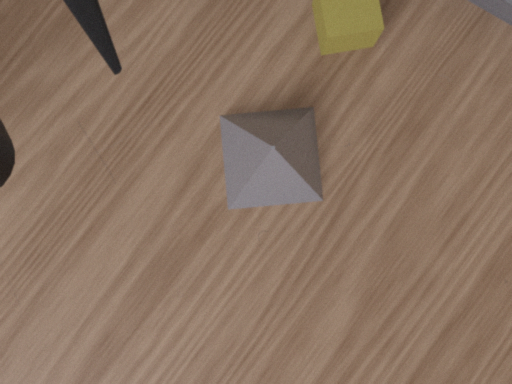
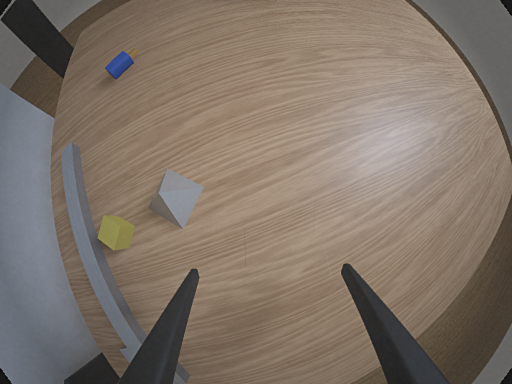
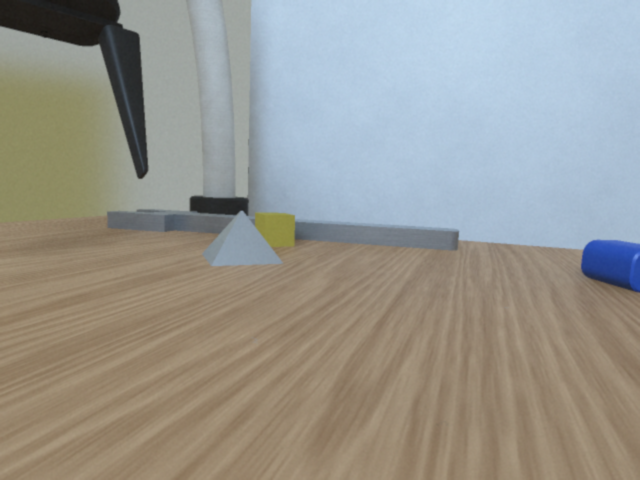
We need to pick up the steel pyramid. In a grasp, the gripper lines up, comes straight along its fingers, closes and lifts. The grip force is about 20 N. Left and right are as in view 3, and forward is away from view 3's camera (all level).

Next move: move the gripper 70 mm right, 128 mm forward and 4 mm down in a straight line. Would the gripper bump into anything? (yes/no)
no
